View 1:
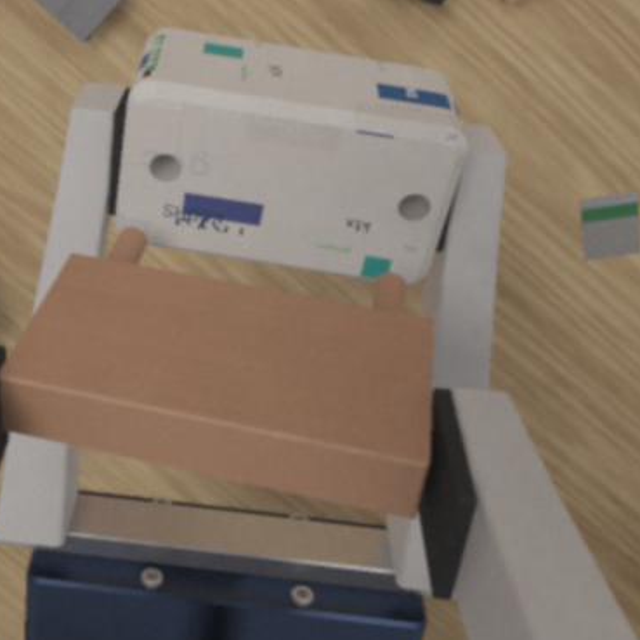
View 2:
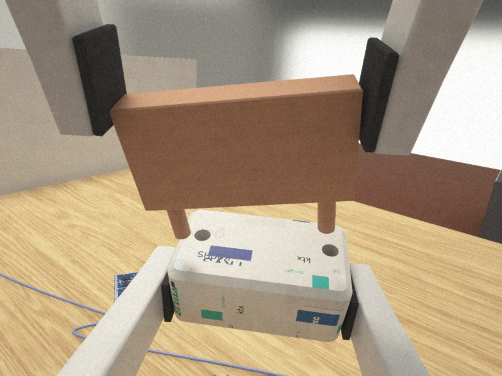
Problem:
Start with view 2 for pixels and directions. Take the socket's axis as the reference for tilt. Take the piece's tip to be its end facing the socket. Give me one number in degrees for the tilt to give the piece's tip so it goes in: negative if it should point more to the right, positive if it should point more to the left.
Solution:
+8°
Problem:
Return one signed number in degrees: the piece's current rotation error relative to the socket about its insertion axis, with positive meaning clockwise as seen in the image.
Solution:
-4
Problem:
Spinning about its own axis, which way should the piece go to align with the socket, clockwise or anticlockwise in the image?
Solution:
It should go clockwise.
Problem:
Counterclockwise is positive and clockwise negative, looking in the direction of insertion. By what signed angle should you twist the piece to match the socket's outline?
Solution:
-4°
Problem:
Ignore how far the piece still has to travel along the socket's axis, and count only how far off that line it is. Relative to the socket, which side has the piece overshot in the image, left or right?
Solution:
Left
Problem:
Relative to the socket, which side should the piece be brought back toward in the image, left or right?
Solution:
Right
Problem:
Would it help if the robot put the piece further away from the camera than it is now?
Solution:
Yes
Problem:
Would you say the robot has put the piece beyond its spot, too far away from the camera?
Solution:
No
